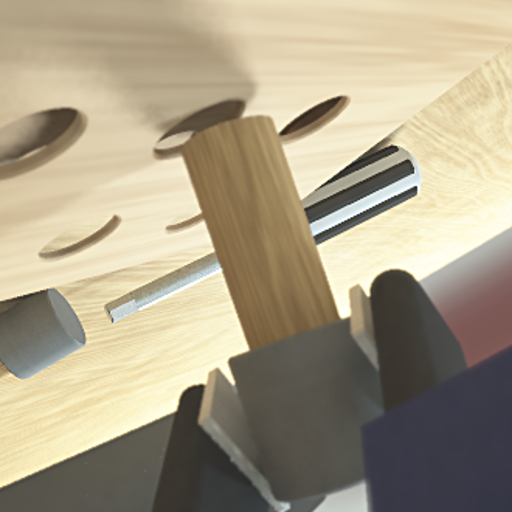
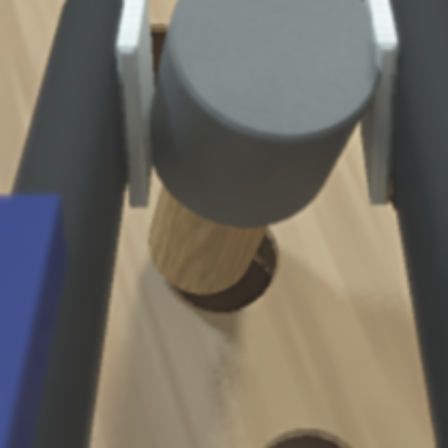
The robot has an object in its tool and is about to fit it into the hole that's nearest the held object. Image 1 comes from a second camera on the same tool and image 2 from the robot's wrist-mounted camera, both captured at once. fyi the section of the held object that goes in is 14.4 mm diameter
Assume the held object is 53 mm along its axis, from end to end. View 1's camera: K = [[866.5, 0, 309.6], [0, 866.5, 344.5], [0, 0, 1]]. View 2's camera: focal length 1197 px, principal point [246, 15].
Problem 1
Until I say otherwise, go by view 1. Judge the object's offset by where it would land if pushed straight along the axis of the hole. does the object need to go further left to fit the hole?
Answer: yes
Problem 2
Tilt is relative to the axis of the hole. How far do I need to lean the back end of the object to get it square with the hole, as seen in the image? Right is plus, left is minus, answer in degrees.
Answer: 11°
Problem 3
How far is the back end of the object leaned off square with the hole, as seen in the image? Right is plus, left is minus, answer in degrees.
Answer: -11°
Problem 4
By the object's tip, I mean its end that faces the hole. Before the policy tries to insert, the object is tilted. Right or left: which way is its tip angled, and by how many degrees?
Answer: Right, 11 degrees
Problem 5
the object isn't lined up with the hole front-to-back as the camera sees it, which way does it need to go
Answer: forward, toward the camera
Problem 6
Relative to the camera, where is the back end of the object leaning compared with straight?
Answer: Away from the camera
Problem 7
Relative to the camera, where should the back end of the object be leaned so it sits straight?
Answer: Toward the camera
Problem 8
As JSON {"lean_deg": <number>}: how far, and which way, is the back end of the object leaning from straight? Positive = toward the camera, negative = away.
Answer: {"lean_deg": -3}
